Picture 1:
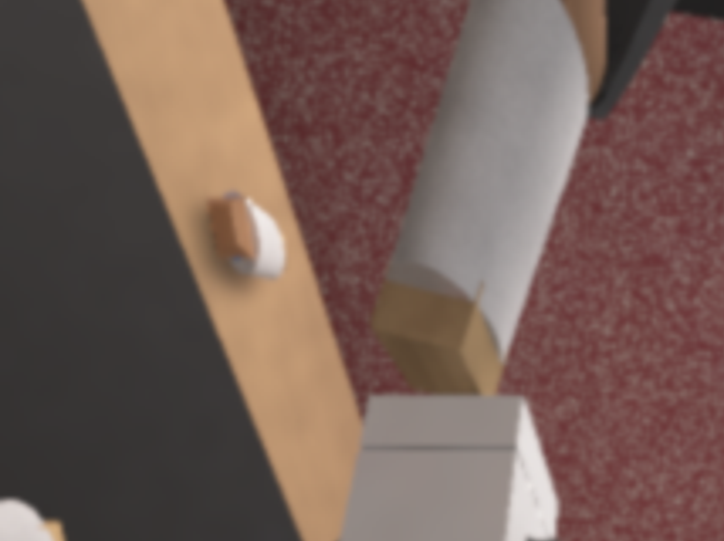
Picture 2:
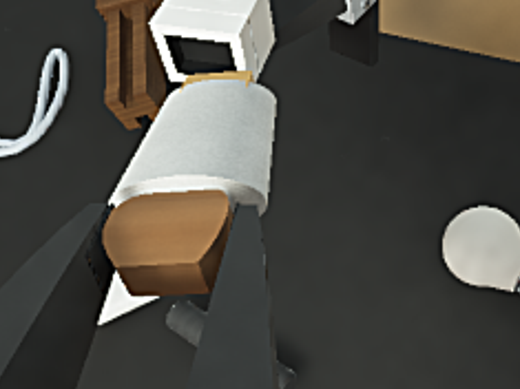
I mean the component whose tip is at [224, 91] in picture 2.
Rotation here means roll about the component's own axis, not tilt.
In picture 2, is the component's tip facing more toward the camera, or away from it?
Away
